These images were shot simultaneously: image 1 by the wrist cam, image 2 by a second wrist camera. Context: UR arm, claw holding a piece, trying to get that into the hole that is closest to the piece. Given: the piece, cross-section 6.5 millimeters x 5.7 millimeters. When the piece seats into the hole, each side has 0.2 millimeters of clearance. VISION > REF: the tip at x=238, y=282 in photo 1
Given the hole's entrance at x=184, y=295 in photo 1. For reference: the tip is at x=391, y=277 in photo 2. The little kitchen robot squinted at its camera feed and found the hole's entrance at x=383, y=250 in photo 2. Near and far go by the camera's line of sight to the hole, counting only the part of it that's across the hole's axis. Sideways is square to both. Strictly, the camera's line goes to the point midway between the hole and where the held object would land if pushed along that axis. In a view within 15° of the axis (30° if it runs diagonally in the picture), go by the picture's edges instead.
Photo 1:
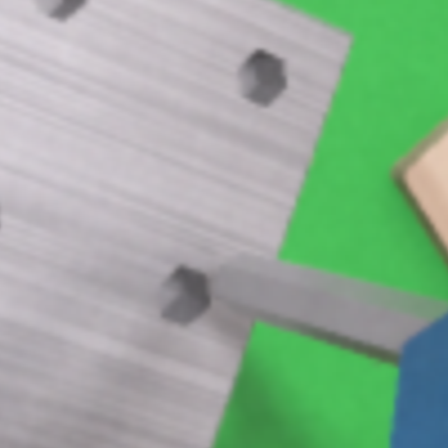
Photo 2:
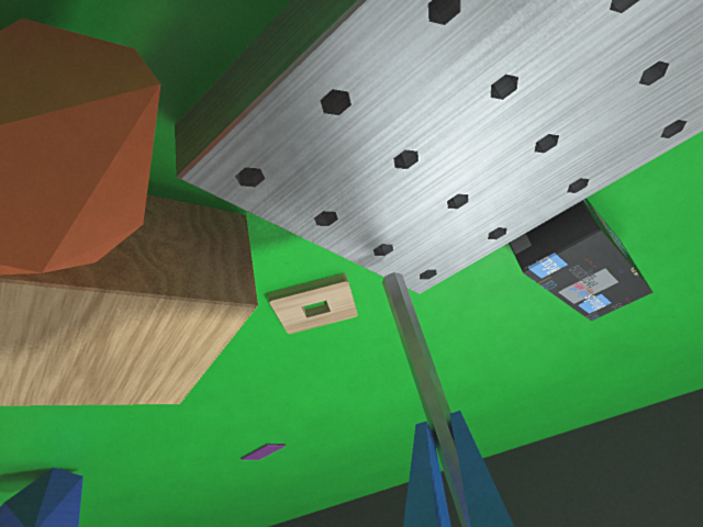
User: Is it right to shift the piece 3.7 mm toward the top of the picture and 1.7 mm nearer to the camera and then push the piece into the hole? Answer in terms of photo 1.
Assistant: No. That move goes the wrong way. Swing the piece's back end 3 deg toward the bottom of the picture, pivoting on its tip. Roll it 20 deg anticlockwise, as seen from its back end. Move the piece 3.7 mm toward the bottom of the picture and 1.7 mm nearer to the camera. Then guide it straight in.

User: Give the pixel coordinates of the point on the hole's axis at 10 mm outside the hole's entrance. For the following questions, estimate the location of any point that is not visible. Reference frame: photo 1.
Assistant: x=222, y=313

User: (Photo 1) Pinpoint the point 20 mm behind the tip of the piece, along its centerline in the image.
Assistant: x=332, y=309

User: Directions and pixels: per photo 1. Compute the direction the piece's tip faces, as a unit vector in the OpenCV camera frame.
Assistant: [-0.42, 0.11, 0.90]

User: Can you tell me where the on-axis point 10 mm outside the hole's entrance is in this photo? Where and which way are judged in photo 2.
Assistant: x=392, y=277

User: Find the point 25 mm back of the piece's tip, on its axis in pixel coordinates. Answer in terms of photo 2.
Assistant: x=418, y=354

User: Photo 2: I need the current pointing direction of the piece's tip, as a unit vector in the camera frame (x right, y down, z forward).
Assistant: [-0.25, -0.83, 0.50]

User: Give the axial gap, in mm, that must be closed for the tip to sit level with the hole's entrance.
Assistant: 7.5 mm

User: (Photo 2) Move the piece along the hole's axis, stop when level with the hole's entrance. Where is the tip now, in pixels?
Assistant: x=385, y=257

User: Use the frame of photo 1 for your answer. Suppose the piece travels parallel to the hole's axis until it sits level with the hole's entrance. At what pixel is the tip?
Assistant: x=210, y=270
